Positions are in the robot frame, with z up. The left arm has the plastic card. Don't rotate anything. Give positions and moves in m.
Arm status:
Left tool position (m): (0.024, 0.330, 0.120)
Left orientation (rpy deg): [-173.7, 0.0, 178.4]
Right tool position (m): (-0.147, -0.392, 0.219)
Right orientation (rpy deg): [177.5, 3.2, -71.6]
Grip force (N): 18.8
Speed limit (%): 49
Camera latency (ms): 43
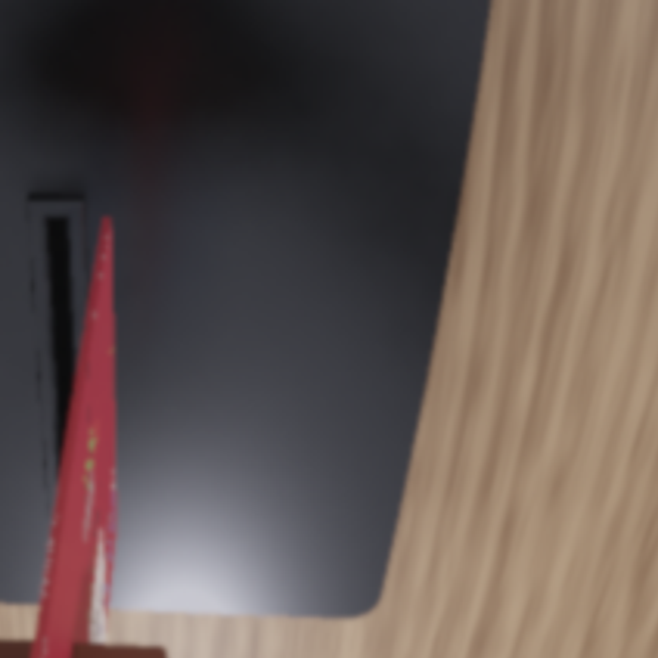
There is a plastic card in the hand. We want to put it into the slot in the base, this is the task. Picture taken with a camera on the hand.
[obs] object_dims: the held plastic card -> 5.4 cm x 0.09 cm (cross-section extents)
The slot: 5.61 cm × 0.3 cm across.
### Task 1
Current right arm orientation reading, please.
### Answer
[177.5, 3.2, -71.6]
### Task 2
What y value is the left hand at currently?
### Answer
0.330
